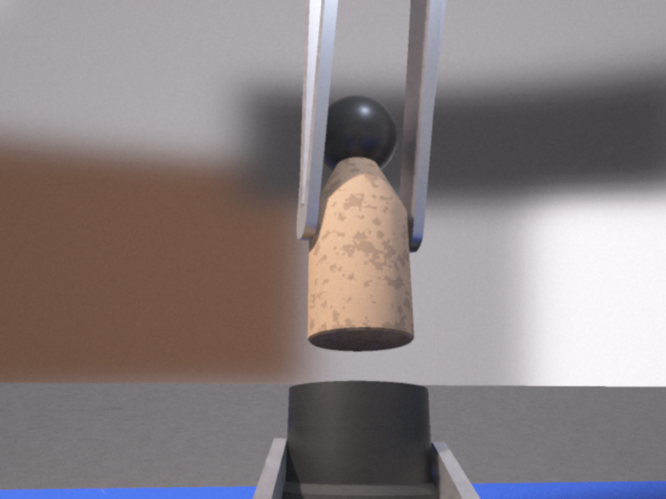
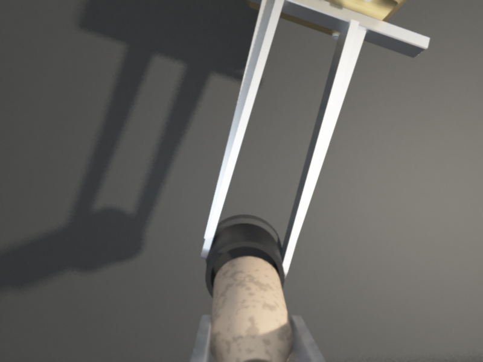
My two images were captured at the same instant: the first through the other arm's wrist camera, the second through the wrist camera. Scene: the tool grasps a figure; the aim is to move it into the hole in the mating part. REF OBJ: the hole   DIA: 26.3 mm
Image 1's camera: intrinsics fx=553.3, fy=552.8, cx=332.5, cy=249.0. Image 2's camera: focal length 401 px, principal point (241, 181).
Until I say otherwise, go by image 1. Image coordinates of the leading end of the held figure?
(360, 341)

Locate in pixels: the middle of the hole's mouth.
(358, 389)

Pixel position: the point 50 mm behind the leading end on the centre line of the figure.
(356, 147)

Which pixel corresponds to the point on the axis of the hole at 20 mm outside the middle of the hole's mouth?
(357, 301)

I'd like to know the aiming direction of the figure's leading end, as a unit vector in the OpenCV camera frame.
[0.00, 0.93, -0.37]

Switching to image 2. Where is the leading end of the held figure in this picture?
(246, 285)

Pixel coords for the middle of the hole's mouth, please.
(245, 278)

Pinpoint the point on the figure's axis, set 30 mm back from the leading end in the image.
(251, 342)

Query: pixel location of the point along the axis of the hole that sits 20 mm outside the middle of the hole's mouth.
(247, 308)

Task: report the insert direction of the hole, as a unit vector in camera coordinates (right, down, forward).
[-0.02, -0.27, 0.96]

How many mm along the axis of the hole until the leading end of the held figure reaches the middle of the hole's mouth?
10.1 mm

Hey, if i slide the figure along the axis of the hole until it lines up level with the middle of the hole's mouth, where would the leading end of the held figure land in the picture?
(245, 271)

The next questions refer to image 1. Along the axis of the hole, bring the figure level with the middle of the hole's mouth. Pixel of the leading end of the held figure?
(361, 388)

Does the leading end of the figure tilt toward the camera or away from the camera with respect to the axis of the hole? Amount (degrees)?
toward, 1 degree

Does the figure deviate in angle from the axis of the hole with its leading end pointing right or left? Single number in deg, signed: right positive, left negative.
+1

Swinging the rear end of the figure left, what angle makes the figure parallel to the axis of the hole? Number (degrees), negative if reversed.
-1

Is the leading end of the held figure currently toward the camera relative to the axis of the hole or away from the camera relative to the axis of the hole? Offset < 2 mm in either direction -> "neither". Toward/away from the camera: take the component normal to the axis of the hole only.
toward

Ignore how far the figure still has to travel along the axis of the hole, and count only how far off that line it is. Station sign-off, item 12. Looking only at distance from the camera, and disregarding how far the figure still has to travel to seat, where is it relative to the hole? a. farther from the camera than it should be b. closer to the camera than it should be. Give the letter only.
b

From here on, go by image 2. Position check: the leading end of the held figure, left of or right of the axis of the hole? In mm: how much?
right, 0.5 mm
